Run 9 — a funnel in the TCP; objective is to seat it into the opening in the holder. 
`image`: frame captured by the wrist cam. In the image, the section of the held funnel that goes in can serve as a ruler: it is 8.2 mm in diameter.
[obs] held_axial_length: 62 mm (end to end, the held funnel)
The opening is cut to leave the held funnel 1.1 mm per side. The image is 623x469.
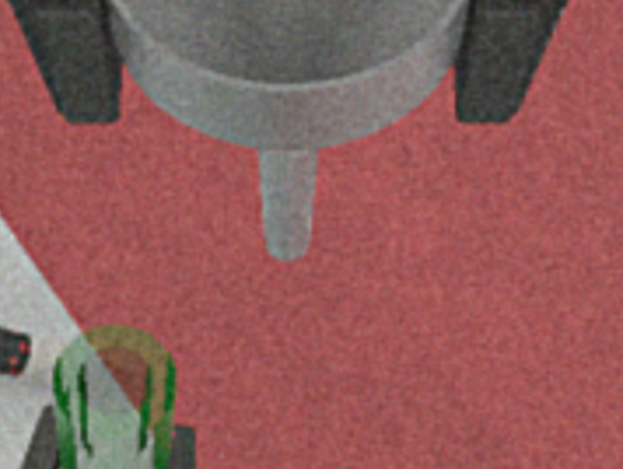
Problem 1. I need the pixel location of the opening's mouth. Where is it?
(115, 380)

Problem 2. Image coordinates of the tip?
(287, 241)

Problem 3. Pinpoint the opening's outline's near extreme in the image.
(109, 414)

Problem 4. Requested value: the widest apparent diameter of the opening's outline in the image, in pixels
75 px

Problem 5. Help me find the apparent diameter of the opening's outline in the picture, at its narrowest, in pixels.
68 px

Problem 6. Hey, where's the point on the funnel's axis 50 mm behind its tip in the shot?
(287, 14)

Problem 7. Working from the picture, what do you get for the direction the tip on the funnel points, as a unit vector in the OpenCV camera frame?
[0.00, 0.44, 0.90]

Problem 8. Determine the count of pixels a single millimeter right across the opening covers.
7.3

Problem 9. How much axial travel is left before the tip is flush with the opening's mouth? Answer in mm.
1.2 mm

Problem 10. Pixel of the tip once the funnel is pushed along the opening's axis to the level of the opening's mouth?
(286, 245)

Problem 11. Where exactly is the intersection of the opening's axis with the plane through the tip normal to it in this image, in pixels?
(115, 376)

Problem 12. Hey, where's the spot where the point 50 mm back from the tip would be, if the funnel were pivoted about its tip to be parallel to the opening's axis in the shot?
(342, 17)

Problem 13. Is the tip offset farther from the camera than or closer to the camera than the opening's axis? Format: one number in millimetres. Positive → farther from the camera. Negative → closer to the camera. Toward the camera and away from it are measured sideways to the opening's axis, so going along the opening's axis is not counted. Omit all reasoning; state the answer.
+25.4

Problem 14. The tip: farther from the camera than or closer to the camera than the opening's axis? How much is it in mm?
farther, 25.4 mm

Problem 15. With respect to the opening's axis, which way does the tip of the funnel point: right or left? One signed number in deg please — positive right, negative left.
+7

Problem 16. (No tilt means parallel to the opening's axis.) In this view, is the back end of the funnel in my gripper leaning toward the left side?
Yes
